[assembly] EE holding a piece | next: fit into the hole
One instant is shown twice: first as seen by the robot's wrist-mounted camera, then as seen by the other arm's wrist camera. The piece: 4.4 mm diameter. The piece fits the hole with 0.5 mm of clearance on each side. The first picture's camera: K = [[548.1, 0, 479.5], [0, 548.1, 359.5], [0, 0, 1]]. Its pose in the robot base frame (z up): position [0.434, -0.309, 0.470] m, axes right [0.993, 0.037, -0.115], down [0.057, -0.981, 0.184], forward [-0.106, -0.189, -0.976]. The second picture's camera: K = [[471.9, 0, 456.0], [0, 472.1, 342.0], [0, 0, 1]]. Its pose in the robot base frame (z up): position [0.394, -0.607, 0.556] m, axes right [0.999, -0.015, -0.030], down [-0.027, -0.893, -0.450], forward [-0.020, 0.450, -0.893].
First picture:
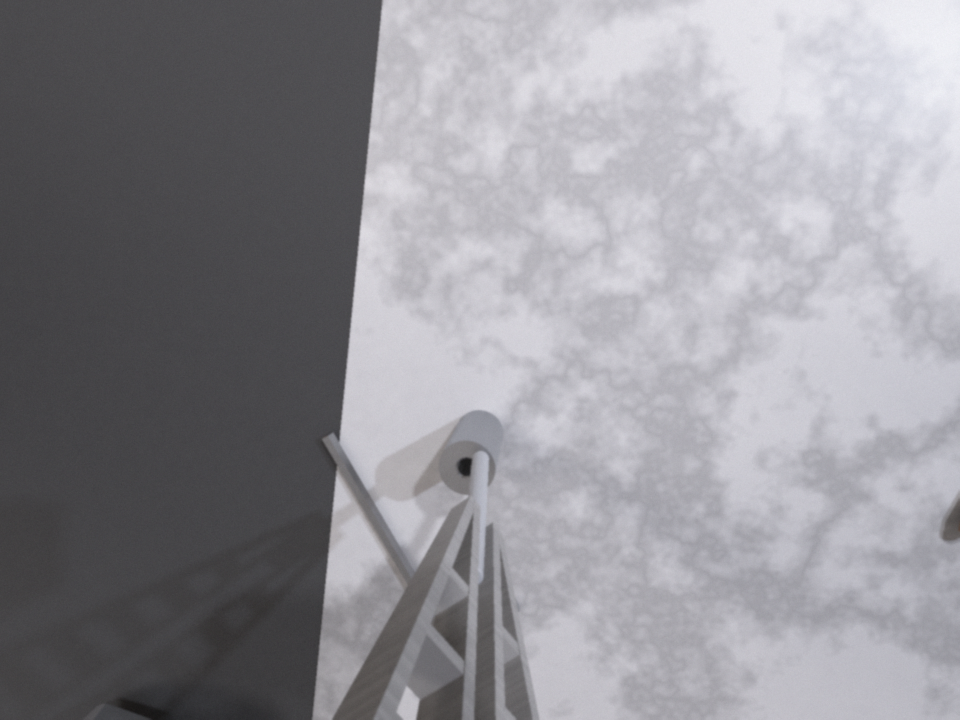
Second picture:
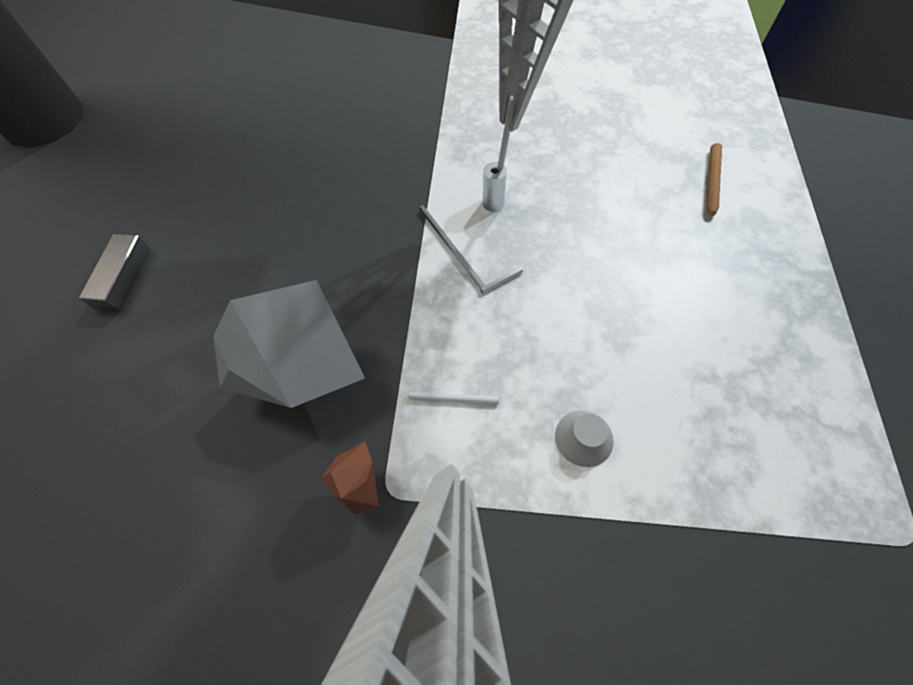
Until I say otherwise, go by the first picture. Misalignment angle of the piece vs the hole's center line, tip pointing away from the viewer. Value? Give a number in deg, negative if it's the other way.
-1.7
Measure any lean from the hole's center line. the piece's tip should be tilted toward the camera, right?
no
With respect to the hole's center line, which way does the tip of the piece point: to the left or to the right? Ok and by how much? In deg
5.4° left
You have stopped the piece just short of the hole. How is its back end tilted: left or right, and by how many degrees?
Right, 5.4°
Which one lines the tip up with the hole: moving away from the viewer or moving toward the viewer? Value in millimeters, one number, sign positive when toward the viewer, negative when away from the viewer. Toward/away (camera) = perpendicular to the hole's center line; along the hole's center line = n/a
-4.2
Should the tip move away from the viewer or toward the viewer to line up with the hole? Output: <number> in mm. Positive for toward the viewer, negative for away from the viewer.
-4.2
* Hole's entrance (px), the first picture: [466, 468]
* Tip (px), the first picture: [480, 458]
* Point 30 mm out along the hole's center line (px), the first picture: [447, 519]
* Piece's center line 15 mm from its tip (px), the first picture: [478, 483]
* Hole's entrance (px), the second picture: [495, 170]
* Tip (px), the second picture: [500, 166]
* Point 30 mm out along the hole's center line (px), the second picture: [497, 131]
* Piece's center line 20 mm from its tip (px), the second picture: [504, 142]
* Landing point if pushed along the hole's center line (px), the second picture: [500, 166]
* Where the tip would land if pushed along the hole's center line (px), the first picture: [480, 457]
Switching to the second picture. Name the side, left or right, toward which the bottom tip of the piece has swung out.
left
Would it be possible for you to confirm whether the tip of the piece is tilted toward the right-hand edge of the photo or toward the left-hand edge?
It is tilted toward the left-hand edge.
